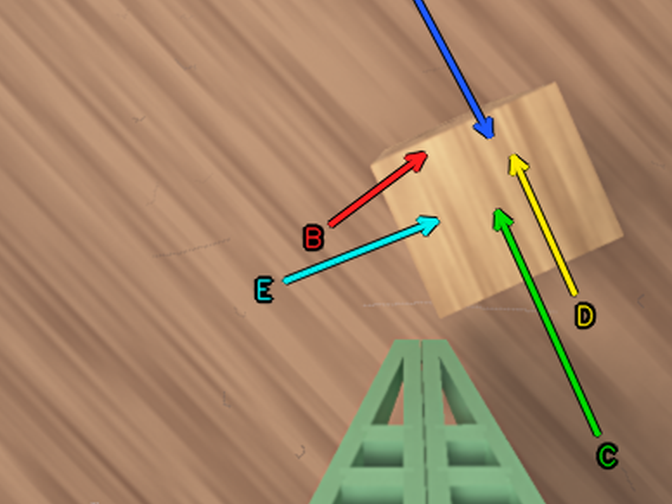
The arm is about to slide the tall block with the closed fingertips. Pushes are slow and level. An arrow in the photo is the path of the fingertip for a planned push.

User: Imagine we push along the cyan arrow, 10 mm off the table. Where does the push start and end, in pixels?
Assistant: From (286, 280) to (435, 221)

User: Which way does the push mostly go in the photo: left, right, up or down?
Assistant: right

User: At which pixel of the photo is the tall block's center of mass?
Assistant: (472, 181)

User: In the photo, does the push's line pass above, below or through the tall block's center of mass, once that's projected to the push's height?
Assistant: Below it

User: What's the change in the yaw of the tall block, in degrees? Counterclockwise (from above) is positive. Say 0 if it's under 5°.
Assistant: 22
